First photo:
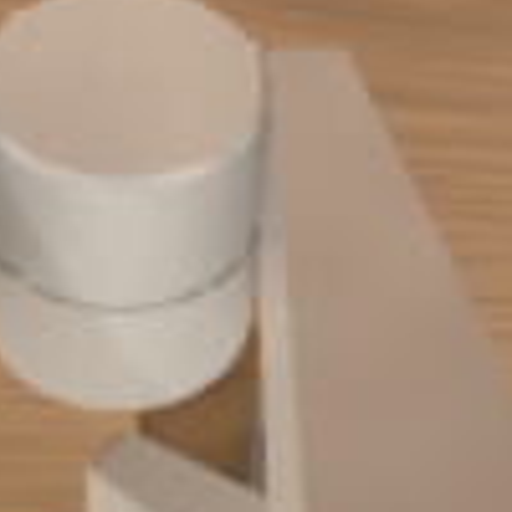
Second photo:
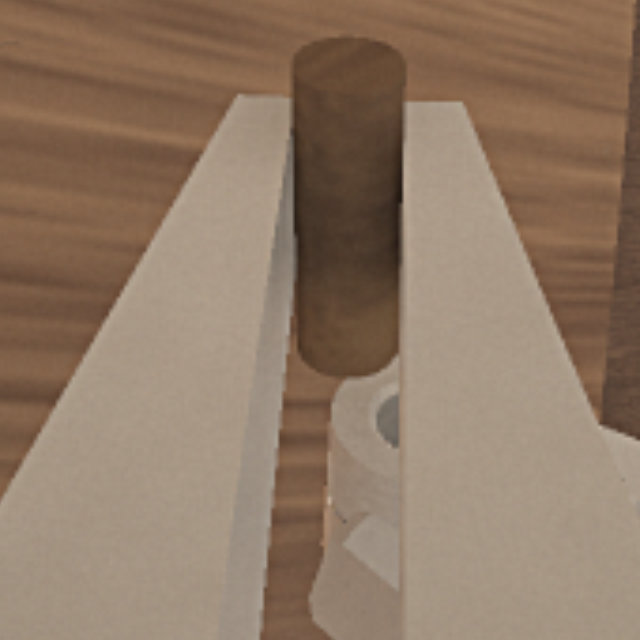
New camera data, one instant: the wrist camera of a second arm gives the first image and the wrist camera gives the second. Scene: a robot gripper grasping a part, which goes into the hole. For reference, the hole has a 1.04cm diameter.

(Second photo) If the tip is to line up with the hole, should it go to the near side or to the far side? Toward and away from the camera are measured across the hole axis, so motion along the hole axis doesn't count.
Far side
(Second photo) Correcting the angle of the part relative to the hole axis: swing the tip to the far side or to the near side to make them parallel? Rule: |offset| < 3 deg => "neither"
neither
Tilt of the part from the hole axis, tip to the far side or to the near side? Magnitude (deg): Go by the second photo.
Near side, 1 deg
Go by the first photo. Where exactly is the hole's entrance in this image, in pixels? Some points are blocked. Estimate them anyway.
(116, 305)
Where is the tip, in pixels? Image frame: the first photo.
(199, 344)
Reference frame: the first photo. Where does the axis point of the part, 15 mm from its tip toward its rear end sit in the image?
(195, 440)
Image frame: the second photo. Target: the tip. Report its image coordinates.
(347, 345)
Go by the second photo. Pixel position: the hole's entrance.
(424, 416)
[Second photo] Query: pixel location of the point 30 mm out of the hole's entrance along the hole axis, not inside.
(452, 200)
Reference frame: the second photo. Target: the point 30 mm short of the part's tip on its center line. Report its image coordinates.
(348, 97)
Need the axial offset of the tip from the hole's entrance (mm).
12.2 mm
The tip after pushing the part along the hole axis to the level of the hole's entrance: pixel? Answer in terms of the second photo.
(341, 426)
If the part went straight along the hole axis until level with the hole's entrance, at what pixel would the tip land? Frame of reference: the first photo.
(205, 247)
